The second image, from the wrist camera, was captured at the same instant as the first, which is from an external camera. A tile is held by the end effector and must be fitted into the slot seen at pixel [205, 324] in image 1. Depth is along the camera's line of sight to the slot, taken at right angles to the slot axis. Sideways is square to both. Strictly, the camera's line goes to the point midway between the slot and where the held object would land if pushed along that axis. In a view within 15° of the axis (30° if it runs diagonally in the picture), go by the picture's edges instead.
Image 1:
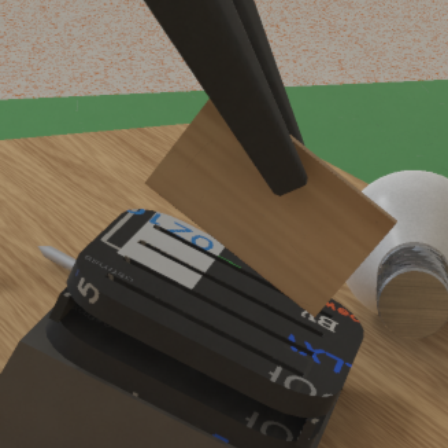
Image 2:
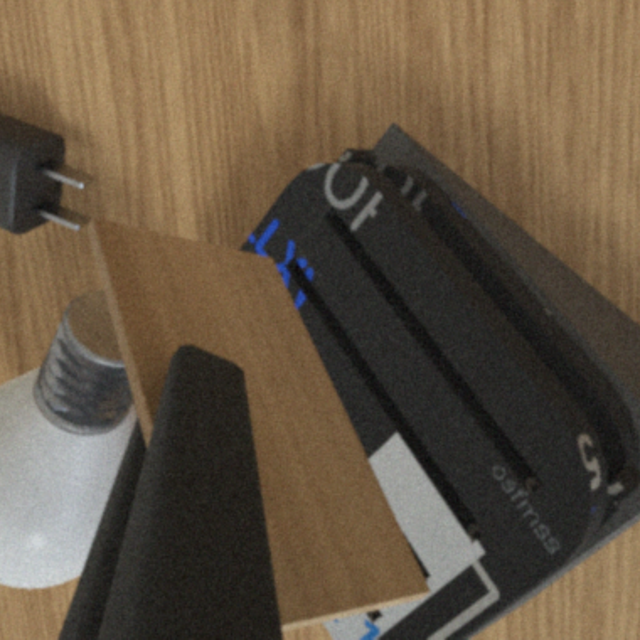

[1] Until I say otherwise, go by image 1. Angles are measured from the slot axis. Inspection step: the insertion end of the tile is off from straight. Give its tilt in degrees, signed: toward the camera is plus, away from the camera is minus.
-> -8°
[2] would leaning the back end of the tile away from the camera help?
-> yes
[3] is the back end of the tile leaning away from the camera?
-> no
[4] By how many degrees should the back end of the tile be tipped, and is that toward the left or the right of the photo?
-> 12°, toward the left.
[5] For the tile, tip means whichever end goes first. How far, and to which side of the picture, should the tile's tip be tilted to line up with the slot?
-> 12° to the right
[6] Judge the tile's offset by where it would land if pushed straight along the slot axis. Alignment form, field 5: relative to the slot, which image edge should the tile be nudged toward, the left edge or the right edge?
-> Right edge
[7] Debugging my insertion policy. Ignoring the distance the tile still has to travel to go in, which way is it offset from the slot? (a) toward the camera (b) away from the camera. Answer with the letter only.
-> b
